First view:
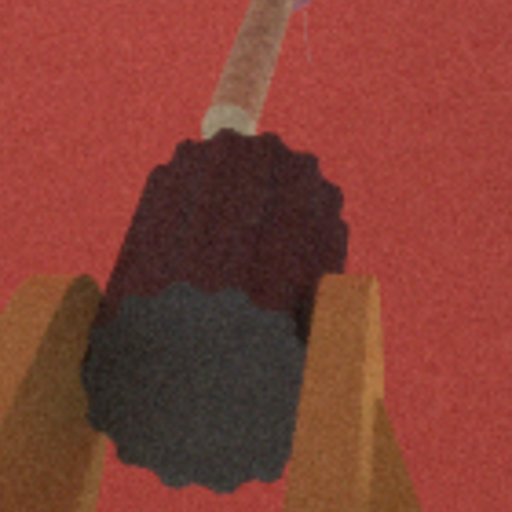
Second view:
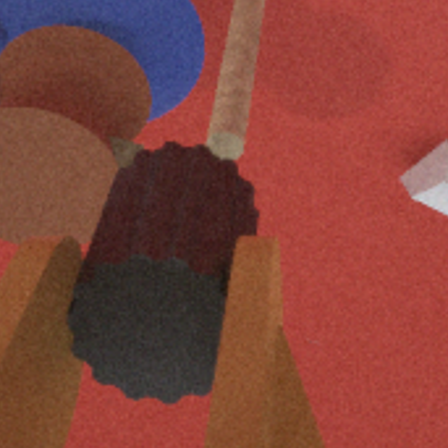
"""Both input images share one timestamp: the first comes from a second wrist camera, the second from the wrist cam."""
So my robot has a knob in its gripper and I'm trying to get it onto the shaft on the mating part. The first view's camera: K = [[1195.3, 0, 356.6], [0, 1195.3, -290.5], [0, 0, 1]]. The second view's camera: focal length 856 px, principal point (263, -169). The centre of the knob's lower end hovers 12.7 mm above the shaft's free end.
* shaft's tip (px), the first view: (228, 129)
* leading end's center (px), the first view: (243, 220)
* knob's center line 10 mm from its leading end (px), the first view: (223, 304)
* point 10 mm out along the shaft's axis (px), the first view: (210, 181)
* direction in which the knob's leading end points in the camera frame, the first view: [0.07, -0.25, 0.97]
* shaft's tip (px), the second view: (224, 146)
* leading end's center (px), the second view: (183, 207)
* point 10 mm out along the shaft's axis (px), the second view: (214, 204)
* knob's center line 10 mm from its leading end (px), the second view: (169, 268)
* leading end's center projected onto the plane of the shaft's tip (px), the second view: (199, 133)
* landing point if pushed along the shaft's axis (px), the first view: (262, 151)
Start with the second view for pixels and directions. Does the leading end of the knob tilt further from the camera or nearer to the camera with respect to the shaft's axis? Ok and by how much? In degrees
8 degrees further
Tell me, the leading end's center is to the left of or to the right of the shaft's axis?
left
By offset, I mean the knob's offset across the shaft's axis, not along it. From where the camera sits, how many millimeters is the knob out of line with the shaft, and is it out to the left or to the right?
4 mm, to the left
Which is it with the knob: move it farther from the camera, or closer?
Move it farther from the camera, 1 mm.
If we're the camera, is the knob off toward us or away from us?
toward us
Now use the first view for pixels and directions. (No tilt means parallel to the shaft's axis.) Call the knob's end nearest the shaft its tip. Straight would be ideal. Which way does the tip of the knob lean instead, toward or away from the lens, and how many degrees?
Toward the lens, 8°
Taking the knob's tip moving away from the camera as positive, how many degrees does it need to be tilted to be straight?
8°
